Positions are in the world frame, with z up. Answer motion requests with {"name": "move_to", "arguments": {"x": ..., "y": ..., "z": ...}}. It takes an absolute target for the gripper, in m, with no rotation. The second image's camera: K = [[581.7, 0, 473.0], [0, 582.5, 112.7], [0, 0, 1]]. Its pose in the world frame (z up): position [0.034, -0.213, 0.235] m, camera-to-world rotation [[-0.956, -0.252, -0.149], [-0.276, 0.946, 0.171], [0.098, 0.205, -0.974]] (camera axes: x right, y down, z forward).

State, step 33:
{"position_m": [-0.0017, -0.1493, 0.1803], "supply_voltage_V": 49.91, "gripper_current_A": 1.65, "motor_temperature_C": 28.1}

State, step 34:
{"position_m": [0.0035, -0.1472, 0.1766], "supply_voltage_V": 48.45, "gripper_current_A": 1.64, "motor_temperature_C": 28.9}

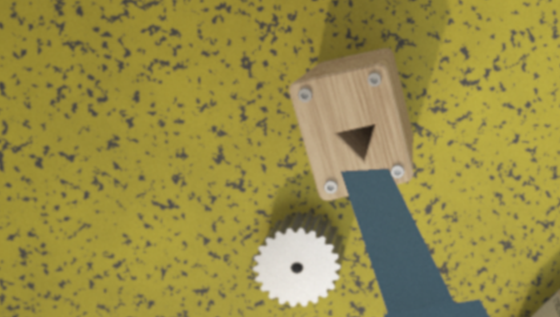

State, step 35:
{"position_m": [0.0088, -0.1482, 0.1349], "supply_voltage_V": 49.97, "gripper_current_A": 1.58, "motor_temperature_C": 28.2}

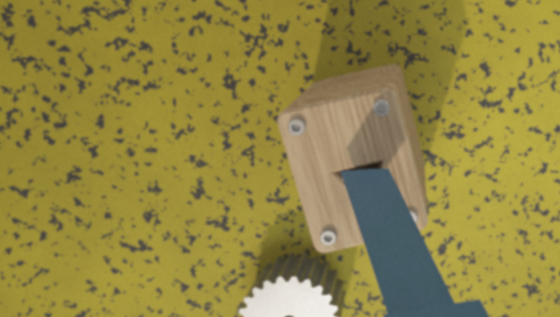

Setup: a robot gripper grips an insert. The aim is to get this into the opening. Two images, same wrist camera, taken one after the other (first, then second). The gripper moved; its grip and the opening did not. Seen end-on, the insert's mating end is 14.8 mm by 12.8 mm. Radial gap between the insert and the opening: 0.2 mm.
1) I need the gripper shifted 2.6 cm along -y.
{"name": "move_to", "arguments": {"x": 0.0088, "y": -0.1742, "z": 0.1349}}

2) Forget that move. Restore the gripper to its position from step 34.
{"name": "move_to", "arguments": {"x": 0.0035, "y": -0.1472, "z": 0.1766}}
